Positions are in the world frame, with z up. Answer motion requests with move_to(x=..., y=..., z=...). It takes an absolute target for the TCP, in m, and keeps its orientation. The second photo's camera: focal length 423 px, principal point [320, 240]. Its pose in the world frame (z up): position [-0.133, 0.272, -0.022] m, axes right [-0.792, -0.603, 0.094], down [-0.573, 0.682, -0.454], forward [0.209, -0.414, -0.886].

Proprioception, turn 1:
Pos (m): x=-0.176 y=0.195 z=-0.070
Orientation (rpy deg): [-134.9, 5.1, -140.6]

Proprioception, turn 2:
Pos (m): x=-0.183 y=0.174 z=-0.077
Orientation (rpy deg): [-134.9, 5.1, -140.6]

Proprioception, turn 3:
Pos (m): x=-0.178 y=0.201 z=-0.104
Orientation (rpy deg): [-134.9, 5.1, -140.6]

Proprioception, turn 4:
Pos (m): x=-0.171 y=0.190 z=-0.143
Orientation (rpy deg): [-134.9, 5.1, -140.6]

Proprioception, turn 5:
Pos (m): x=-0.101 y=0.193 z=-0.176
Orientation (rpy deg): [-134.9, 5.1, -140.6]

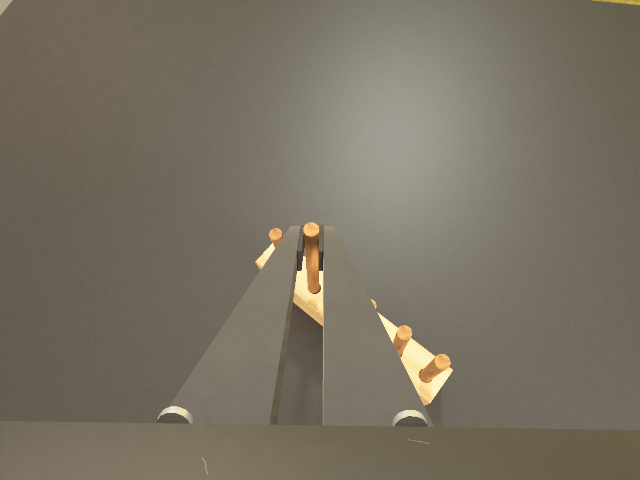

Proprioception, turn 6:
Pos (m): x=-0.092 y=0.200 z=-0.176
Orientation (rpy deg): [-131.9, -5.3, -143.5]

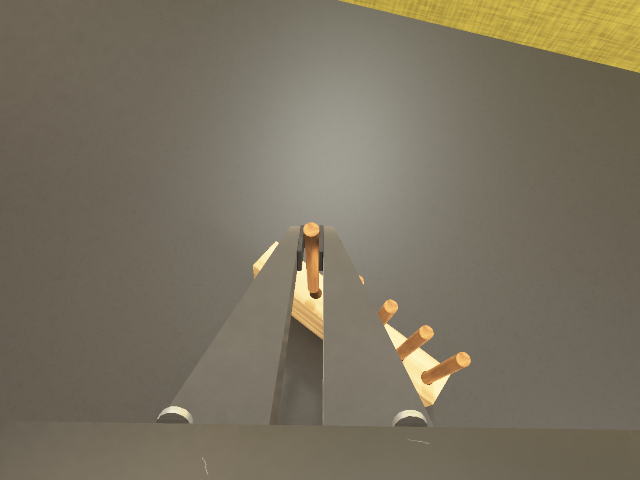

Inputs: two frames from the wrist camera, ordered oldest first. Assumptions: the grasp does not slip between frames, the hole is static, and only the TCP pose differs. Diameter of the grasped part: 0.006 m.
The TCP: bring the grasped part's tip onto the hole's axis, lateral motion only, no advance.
move_to(x=-0.094, y=0.199, z=-0.176)
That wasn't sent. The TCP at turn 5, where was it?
x=-0.101 y=0.193 z=-0.176
